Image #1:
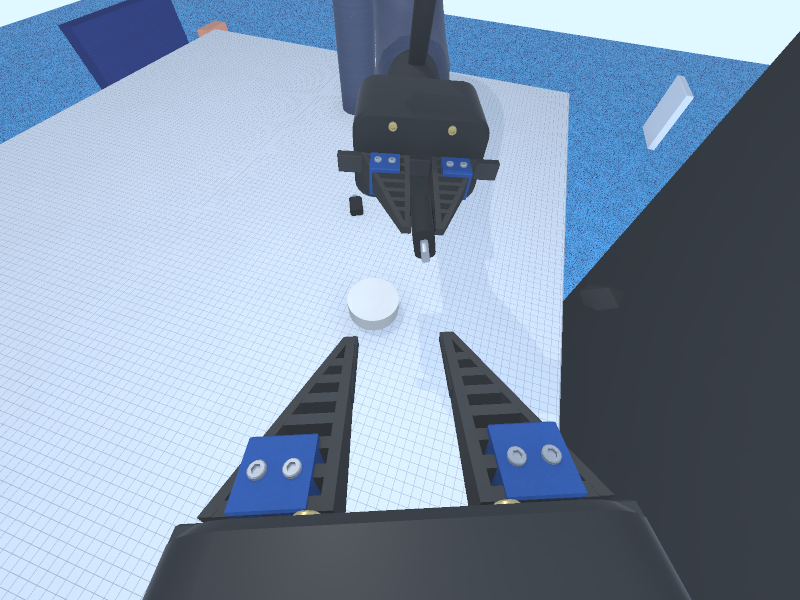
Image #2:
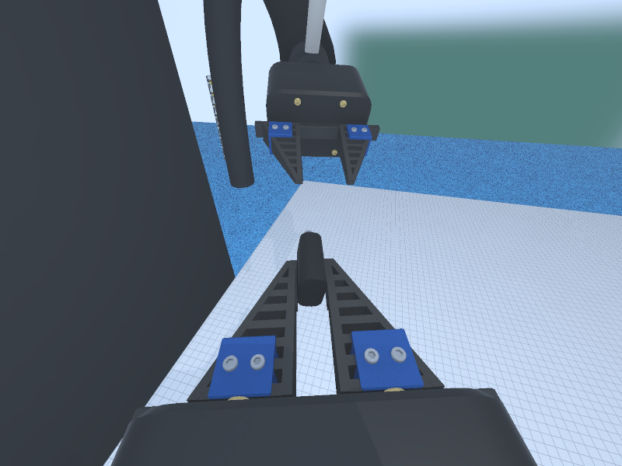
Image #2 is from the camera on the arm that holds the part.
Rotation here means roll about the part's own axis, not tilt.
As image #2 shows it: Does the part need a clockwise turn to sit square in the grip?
No

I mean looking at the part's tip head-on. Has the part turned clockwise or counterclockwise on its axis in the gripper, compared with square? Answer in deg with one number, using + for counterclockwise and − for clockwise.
12
